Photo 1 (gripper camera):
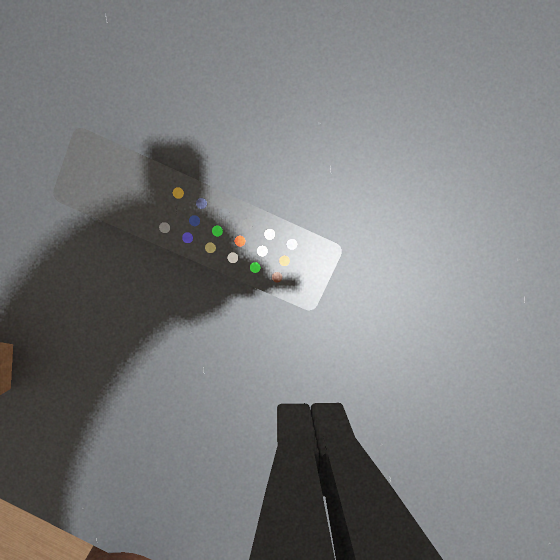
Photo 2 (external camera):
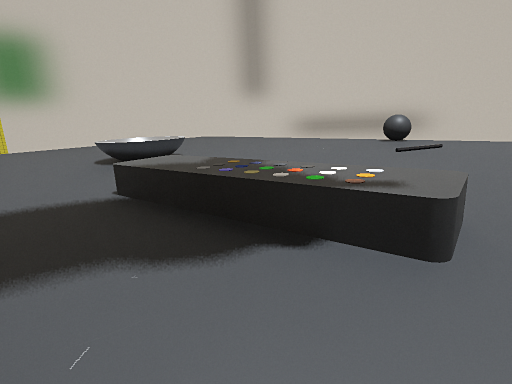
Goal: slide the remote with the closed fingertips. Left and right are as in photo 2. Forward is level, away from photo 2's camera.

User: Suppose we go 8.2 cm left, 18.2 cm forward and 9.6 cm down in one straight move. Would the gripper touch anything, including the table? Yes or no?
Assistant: No
